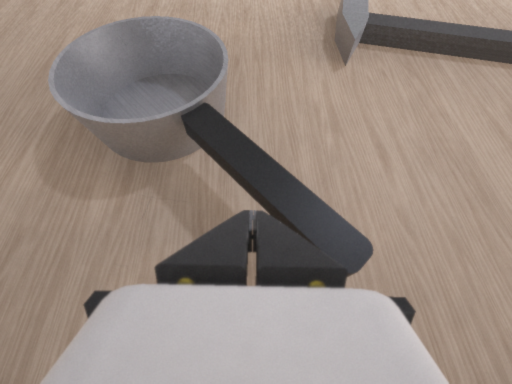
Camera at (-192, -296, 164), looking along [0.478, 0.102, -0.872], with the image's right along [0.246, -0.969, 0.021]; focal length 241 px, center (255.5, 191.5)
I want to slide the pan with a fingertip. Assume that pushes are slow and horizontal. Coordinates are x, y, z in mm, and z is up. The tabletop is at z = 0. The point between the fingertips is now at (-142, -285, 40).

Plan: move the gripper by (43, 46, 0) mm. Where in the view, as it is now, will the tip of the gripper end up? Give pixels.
(201, 144)

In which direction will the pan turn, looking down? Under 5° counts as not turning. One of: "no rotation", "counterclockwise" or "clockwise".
no rotation

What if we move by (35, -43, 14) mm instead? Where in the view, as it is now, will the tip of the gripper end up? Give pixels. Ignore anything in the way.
(344, 172)

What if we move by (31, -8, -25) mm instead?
(274, 197)
